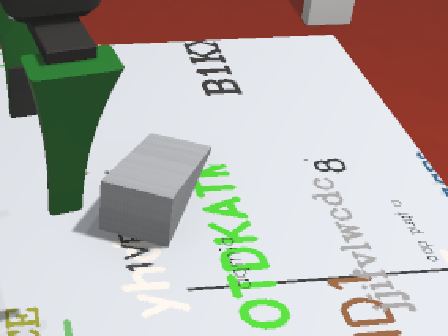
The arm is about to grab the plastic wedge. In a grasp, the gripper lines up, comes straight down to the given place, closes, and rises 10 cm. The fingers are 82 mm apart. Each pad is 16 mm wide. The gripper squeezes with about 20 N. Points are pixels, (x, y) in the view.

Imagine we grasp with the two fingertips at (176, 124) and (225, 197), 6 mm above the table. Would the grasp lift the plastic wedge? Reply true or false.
false
